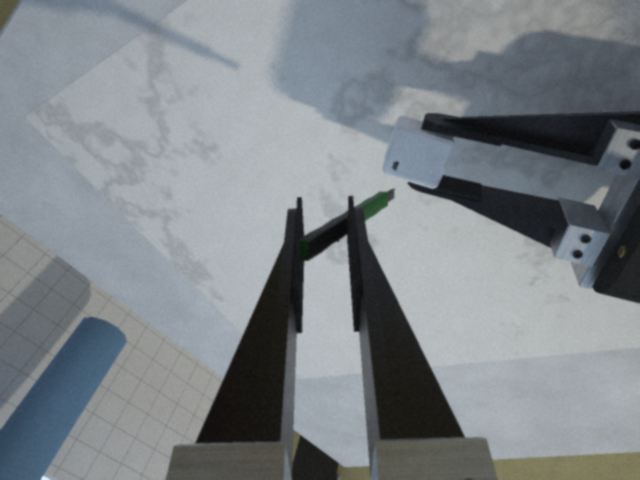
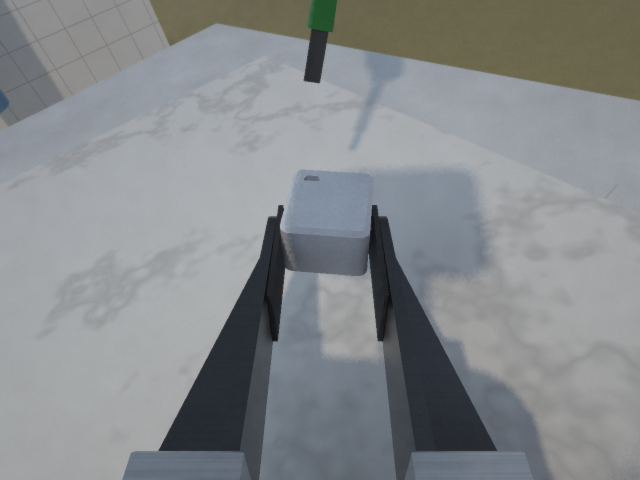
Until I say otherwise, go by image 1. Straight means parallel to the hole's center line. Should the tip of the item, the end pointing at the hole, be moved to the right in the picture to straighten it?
No
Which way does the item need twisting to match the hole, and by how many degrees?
Clockwise, 20°
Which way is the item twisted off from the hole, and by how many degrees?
Counterclockwise, 20°
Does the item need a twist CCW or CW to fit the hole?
It needs a 20° twist CW.
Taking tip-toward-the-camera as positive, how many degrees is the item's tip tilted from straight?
-13 degrees
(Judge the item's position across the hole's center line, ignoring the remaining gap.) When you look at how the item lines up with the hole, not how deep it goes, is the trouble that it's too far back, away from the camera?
No
